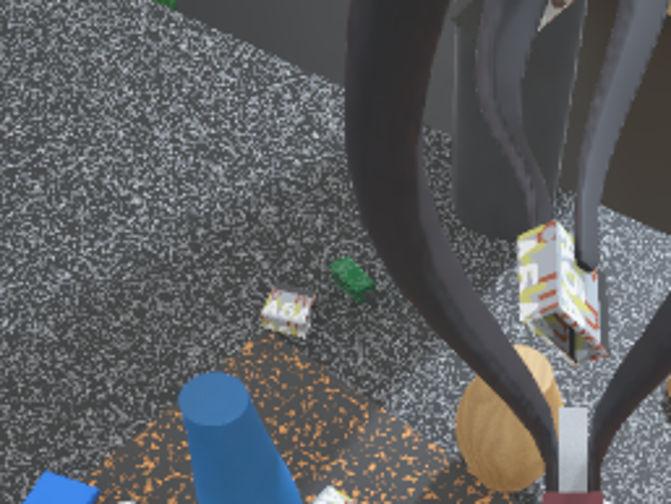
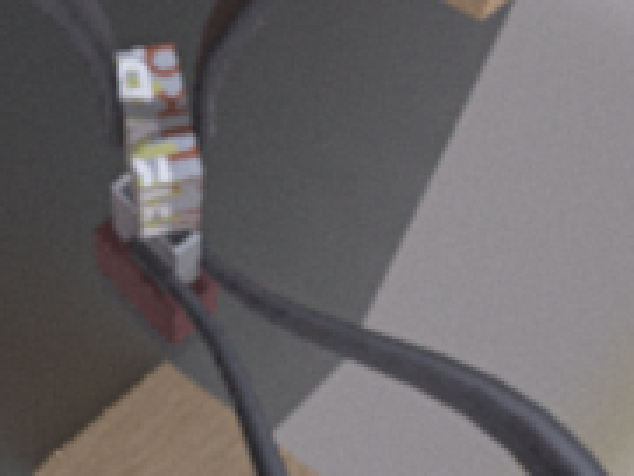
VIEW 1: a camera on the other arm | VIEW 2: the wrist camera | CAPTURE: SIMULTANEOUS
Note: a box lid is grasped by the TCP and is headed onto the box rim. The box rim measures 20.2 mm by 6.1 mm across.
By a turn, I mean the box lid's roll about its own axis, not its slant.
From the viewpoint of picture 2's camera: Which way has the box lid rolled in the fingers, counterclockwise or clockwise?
Counterclockwise

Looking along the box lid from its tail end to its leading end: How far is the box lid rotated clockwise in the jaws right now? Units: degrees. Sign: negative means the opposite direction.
-11

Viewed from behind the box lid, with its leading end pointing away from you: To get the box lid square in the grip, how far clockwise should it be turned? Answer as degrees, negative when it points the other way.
+11
